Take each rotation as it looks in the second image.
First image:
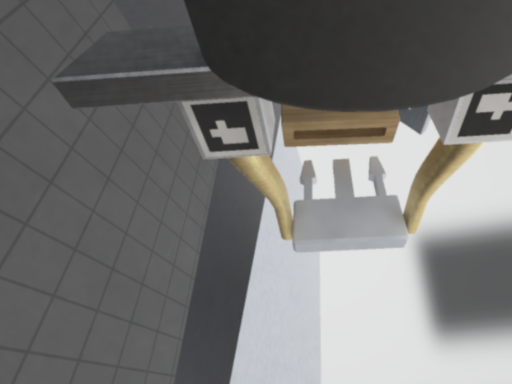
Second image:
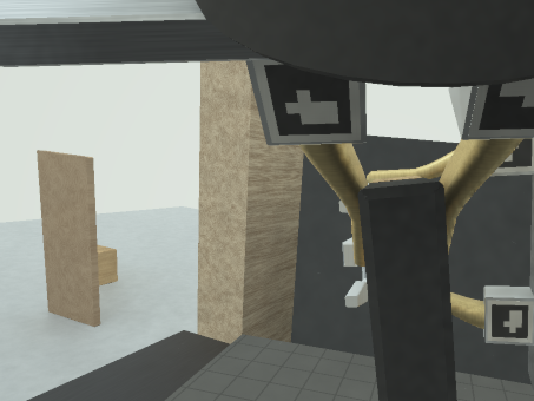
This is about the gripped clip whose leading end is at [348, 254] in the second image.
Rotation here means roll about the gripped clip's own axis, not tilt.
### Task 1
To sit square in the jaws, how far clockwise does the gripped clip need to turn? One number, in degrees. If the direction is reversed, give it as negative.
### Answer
0
